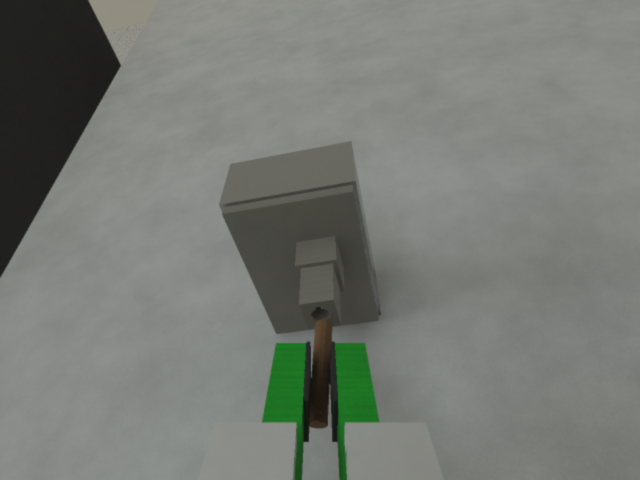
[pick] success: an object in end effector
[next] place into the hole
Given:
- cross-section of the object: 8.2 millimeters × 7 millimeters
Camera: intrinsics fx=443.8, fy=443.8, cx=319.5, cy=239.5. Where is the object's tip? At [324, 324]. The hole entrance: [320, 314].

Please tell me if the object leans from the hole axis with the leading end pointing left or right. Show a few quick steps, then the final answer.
Leading end at [324, 324]
30 mm back along its center line: [319, 396]
If it were straight, that would be at [324, 391]
The difference has a component of 5.1 px left
At about 2.77 px/mm, that's 5.1 / 2.77 = 1.8 mm
Its back end leans asin(1.8 / 30) = 3° that way, so its leading end points right
So: Right

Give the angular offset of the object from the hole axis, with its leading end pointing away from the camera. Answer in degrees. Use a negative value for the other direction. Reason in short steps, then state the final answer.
Leading end at [324, 324]
30 mm back along its center line: [319, 396]
If it were straight, that would be at [324, 391]
The difference has a component of 5.4 px away from the camera
At about 1.44 px/mm, that's 5.4 / 1.44 = 3.8 mm
Its back end leans asin(3.8 / 30) = 7° that way, so its leading end points toward the camera
So: -7

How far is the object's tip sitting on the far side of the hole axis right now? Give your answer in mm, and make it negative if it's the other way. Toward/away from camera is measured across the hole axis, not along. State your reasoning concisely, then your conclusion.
Leading end at [324, 324], hole at [320, 314]
Gap along the axis ≈ 1.8 mm
Pushed straight in, it lands at [323, 320]
Its miss has a component of 5.4 px away from the camera
Scale that way ≈ 1.55 px/mm
Offset = 5.4 / 1.55 = 3.5 mm
So: 3.5

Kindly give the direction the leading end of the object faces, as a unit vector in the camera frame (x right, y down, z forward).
[0.06, -0.75, 0.66]

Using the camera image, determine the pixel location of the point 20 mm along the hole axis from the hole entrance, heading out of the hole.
[320, 357]
